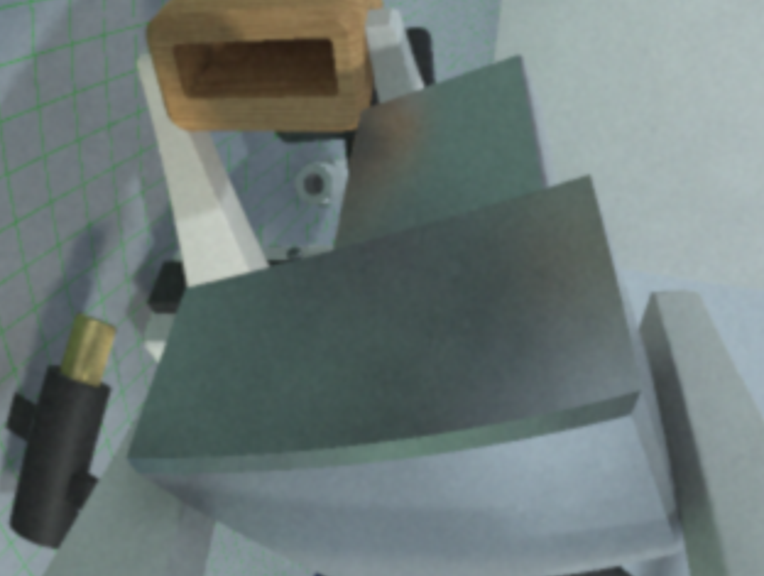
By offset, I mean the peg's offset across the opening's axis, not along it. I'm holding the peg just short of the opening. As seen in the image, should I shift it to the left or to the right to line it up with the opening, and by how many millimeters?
To the left, 36.0 mm
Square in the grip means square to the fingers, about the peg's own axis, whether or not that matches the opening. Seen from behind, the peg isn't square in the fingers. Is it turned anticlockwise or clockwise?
anticlockwise
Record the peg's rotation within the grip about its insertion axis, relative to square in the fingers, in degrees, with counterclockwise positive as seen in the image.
+22°
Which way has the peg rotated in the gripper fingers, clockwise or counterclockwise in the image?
Counterclockwise
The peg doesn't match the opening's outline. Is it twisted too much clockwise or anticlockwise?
anticlockwise
